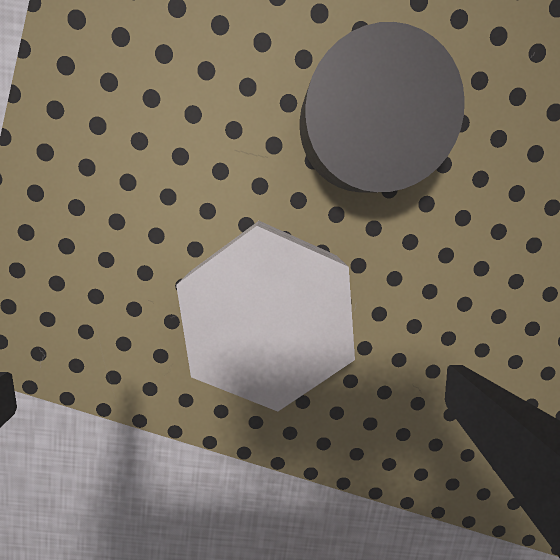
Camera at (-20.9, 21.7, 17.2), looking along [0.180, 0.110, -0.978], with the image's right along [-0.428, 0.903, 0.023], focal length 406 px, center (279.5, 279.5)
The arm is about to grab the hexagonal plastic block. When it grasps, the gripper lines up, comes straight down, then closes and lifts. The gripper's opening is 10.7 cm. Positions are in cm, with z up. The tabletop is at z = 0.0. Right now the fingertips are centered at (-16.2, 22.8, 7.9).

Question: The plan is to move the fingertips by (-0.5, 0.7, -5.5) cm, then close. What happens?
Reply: It's held firmly, and lifts cleanly.

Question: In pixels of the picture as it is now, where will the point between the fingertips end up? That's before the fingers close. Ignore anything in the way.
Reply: (267, 316)

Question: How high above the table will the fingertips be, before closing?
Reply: 2.4 cm

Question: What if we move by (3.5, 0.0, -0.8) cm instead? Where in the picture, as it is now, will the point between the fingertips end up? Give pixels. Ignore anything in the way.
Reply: (184, 478)

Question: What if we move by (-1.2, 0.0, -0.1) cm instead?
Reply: (252, 345)

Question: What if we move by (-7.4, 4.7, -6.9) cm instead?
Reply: (433, 194)
